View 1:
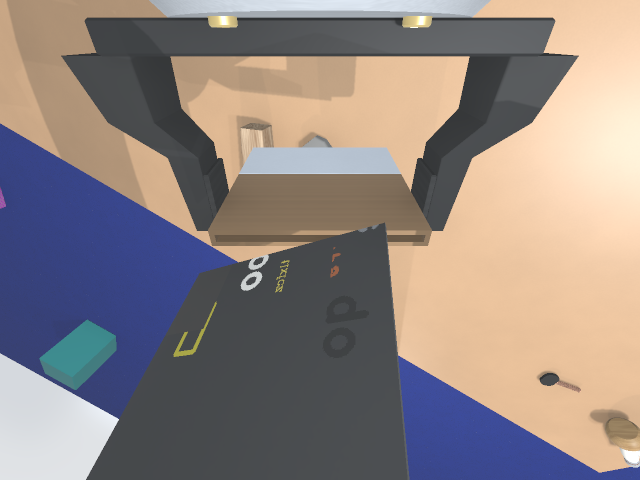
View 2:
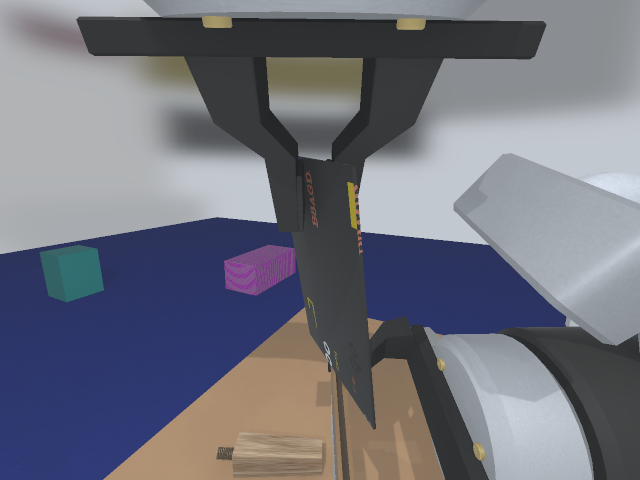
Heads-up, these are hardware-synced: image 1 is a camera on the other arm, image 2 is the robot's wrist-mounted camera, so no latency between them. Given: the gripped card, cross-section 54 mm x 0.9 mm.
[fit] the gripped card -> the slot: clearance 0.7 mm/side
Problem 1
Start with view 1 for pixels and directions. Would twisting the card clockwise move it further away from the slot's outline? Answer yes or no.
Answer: No

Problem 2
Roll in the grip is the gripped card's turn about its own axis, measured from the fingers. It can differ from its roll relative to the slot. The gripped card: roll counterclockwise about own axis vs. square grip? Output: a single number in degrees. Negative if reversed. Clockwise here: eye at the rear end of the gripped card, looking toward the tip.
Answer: 24

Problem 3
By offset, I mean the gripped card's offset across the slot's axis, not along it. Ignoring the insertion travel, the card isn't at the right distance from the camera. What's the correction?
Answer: Bring it closer to the camera.

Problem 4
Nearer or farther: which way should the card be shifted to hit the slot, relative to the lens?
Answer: Nearer

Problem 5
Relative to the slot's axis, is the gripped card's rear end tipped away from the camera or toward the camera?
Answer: away

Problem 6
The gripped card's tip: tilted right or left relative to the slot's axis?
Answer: right
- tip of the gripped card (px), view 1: (280, 251)
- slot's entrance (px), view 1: (319, 238)
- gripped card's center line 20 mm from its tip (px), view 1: (260, 320)
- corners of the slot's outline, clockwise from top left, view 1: (214, 235), (425, 235), (423, 241), (216, 241)
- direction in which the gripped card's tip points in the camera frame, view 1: [0.11, -0.67, 0.73]
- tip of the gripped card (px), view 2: (336, 372)
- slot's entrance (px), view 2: (340, 402)
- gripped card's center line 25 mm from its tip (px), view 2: (329, 323)
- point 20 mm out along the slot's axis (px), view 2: (341, 369)
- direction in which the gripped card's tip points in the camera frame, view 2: [0.13, 0.91, 0.39]
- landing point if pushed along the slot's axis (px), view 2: (336, 379)
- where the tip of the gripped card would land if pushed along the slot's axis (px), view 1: (282, 241)
